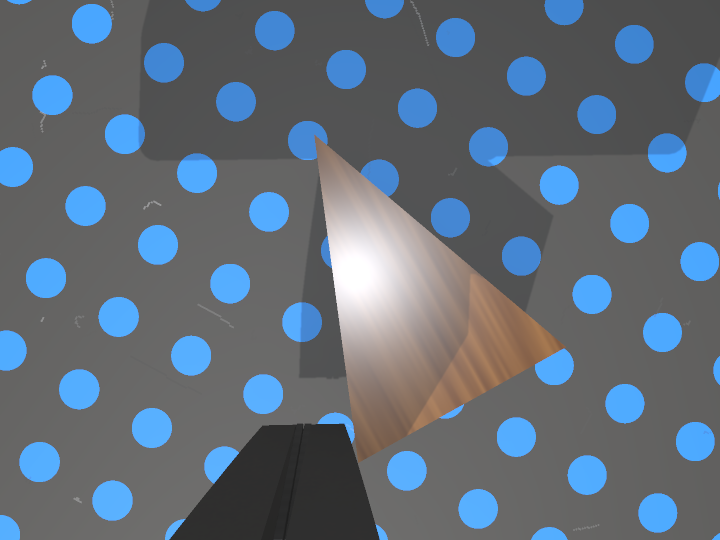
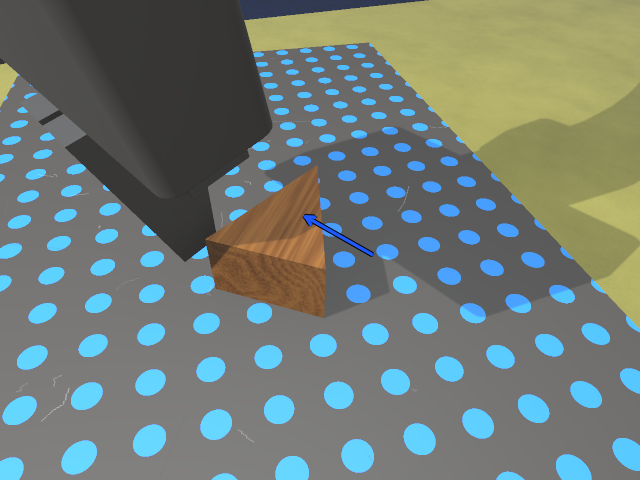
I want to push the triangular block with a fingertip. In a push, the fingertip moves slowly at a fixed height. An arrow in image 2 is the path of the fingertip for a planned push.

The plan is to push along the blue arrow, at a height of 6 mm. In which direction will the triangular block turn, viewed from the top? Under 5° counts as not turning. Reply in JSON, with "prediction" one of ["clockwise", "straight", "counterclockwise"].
{"prediction": "counterclockwise"}
